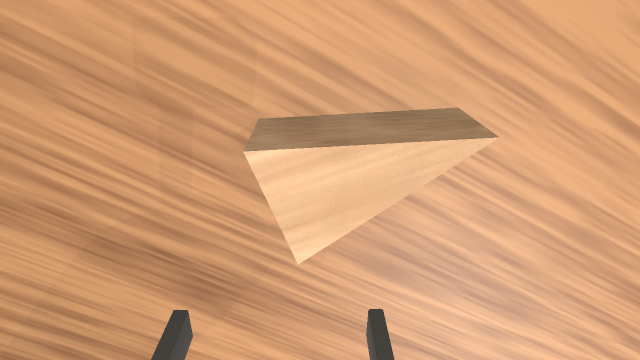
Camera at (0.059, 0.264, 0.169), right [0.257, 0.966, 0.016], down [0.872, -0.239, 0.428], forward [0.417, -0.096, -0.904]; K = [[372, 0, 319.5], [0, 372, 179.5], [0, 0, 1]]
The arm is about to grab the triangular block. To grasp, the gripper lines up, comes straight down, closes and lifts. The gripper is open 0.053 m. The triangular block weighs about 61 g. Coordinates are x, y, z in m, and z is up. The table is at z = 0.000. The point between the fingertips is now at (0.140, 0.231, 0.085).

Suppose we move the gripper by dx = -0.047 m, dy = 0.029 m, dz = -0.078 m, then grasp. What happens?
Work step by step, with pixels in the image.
Open fingertips: (263, 91) and (385, 92)
Their height above the table: 0.007 m
Way in: clear.
Between the pads: nothing. They close 0.005 m to the side of it.
Answer: The fingers miss it, and close on air.

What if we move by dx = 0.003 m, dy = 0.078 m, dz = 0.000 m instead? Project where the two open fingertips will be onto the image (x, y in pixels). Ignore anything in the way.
(450, 272) and (633, 271)

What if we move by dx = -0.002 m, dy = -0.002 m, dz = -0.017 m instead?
(199, 278) and (354, 278)
